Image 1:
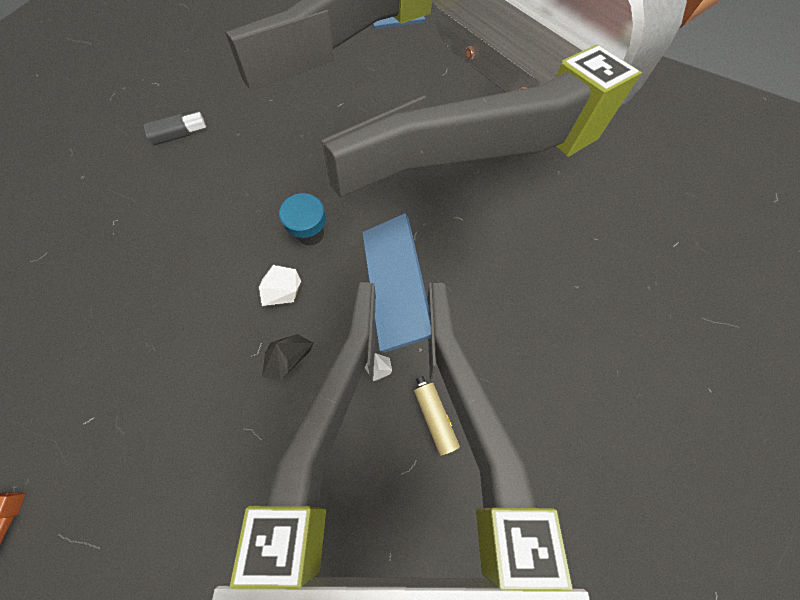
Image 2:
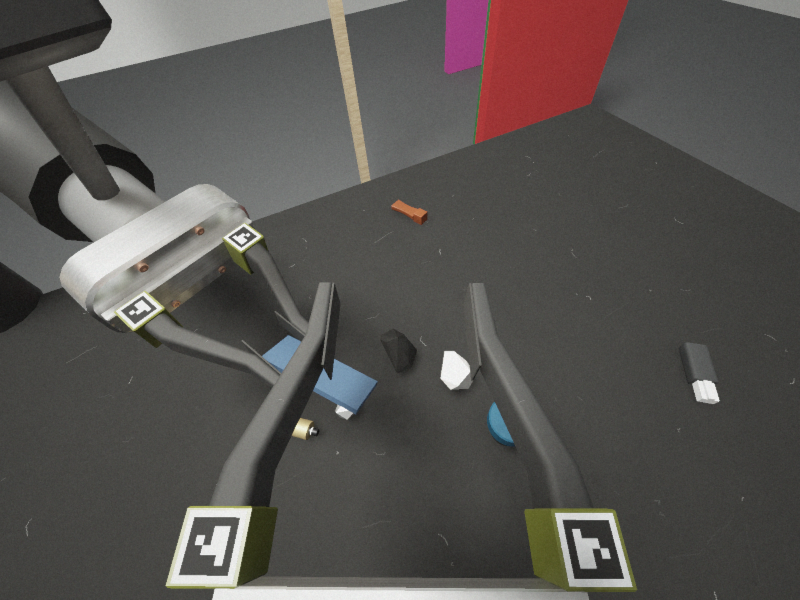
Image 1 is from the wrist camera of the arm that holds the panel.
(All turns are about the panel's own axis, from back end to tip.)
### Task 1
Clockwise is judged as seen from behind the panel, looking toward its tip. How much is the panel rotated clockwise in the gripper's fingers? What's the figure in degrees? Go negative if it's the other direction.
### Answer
-25
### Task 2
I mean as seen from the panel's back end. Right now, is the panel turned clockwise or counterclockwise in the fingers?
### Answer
counterclockwise
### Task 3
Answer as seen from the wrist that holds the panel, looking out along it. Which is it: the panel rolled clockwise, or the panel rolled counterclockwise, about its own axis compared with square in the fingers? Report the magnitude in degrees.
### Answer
counterclockwise, 25 deg
